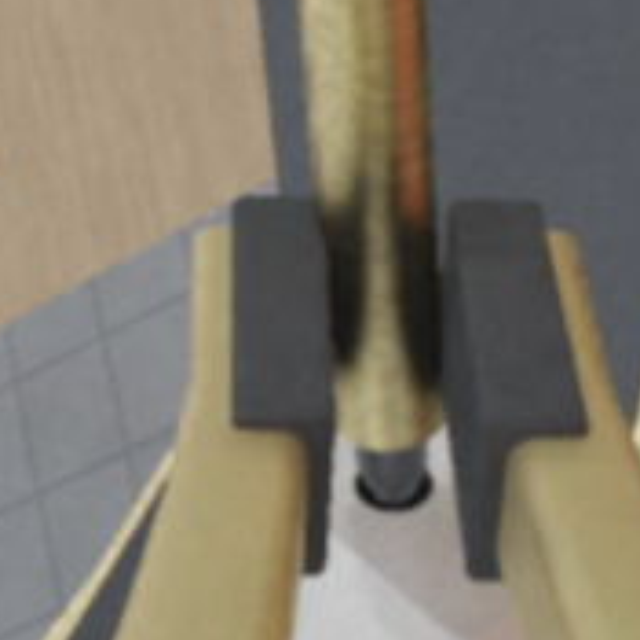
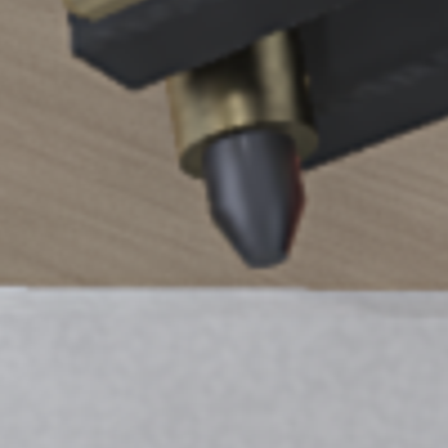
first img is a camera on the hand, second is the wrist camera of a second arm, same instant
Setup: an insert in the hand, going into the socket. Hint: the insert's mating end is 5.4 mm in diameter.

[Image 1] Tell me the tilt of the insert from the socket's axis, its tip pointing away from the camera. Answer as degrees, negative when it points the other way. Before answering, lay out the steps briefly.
If it were straight, the insert would be seen about 44° from end-on
It's seen about 53° from end-on
Its rear end leans 53 - 44 = 9° further from the camera, so its tip points nearer to the camera
Final answer: -9

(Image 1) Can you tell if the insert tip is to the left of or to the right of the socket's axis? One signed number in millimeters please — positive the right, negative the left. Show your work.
Tip at (394, 492), socket at (393, 483)
Gap along the axis ≈ 3.0 mm
Pushed straight in, it lands at (394, 521)
Its miss has a component of 0.7 px to the right
Scale that way ≈ 13.8 px/mm
Offset = 0.7 / 13.8 = 0.1 mm
Final answer: 0.1

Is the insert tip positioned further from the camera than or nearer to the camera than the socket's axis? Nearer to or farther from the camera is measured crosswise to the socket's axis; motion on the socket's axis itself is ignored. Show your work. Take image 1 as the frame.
Image 1: tip at (394, 492), socket at (393, 483)
Image 2: tip at (267, 260), socket at (211, 324)
Let g be the gap along the axis, d the offset away from image 1's camera, and s the offset to the right in image 1
s ≈ 0.0 mm
In image 1 it looks -0.6 mm out along the axis: 0.7 g + 0.72 d = -0.6
In image 2 it looks 3.5 mm out along the axis: 0.96 g - 0.17 d - 0.23 s = 3.5
Solving: g = 3.0 mm, d = -3.7 mm
Final answer: nearer
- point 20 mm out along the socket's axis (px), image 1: (390, 277)
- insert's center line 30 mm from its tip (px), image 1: (370, 119)
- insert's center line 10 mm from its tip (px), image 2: (238, 97)
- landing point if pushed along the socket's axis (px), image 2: (267, 312)

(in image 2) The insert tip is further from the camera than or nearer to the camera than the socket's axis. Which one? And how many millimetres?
nearer, 2.2 mm
